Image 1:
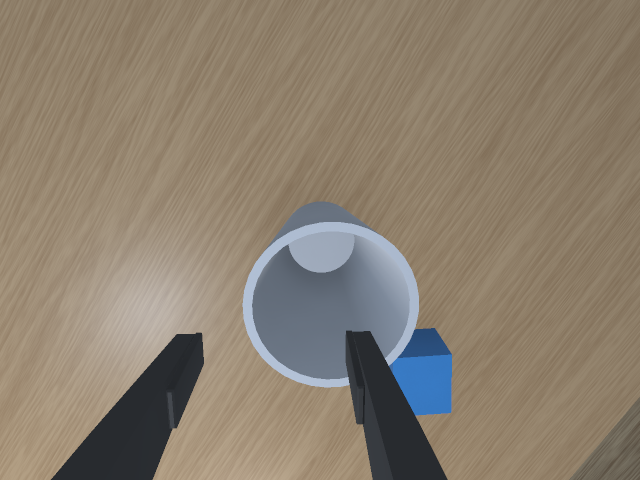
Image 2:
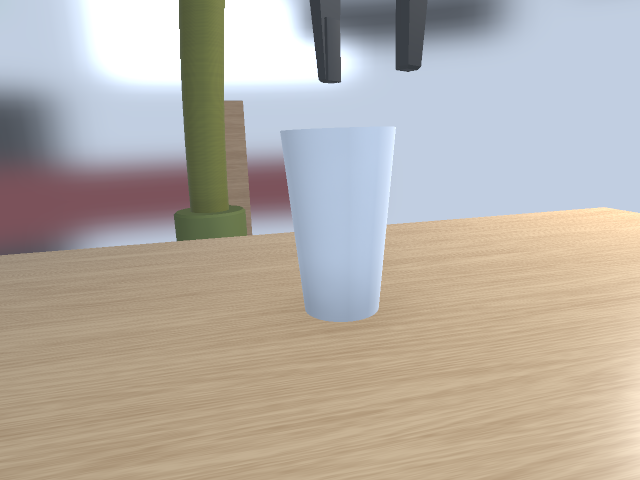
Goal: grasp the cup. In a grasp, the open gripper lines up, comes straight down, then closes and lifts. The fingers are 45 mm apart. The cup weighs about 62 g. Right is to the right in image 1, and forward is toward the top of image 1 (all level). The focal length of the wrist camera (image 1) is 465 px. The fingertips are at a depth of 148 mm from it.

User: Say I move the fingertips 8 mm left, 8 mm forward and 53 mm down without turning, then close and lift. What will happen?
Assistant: It's held firmly, and lifts cleanly.

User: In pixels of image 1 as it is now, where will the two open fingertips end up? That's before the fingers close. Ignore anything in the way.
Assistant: [208, 273] and [315, 272]

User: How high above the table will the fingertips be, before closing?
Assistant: 82 mm

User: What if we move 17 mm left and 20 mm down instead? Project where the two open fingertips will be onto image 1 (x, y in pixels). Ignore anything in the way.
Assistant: [167, 323] and [294, 321]

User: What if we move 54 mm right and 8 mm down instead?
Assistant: [369, 334] and [501, 332]

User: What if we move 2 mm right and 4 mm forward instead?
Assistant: [208, 335] and [351, 333]

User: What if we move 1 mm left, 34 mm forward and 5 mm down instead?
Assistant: [197, 240] and [343, 239]

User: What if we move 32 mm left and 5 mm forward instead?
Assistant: [98, 334] and [243, 332]

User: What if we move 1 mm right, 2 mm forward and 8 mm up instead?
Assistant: [201, 353] and [351, 350]

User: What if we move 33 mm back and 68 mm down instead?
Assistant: [237, 344] and [332, 343]
